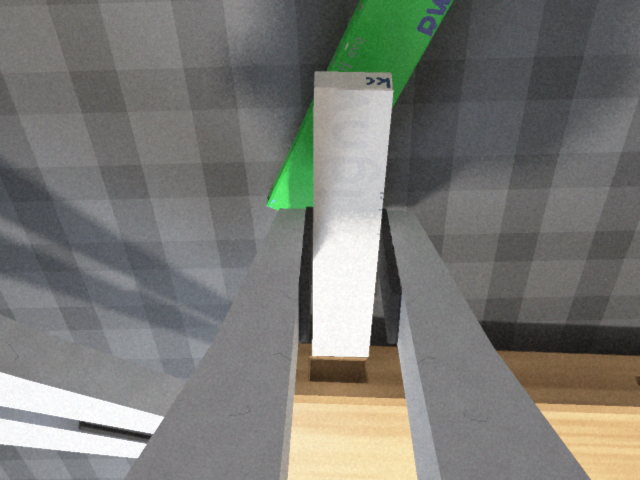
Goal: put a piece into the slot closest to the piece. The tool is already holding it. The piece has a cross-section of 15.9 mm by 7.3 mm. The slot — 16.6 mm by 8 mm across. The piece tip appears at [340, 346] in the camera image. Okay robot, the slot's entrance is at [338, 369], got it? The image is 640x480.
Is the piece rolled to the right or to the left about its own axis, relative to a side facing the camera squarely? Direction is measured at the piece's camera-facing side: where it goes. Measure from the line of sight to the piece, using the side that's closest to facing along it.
right

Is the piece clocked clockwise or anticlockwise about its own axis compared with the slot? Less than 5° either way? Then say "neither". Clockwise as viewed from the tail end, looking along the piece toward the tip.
neither

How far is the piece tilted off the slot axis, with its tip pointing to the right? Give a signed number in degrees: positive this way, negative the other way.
+3

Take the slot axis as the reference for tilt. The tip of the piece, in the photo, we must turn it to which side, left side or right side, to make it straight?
left

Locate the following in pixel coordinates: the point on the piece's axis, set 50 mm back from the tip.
[346, 214]

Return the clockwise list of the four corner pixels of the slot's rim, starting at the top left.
[310, 357], [365, 359], [366, 381], [310, 379]

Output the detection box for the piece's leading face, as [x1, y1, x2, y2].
[312, 336, 368, 357]

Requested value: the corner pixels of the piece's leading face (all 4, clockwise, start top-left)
[313, 336], [367, 337], [368, 357], [312, 356]

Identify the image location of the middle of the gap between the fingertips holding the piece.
[345, 228]

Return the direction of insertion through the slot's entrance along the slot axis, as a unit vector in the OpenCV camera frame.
[-0.05, 0.74, 0.67]

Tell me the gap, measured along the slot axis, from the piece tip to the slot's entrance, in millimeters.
9.5 mm

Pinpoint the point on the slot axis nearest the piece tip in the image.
[340, 349]

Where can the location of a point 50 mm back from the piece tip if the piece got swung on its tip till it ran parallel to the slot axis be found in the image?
[355, 215]

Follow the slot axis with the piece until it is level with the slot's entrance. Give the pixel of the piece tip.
[338, 366]
